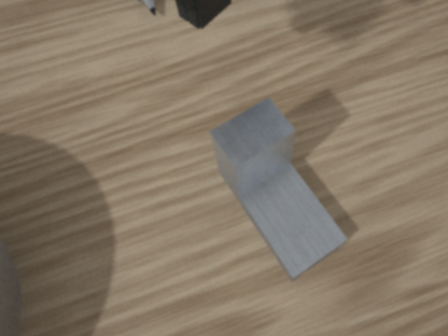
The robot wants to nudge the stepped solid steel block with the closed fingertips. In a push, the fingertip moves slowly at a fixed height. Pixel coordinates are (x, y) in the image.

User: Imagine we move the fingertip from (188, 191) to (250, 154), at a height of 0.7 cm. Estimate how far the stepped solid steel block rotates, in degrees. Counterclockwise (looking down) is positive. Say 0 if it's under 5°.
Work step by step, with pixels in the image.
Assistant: In the image, it goes mostly right.
The center of mass is at (266, 177). Projected to the push's height, it's at (266, 185).
The push's line passes above the center of mass.
Pushing right, above the center of mass, turns it clockwise.
Answer: -31
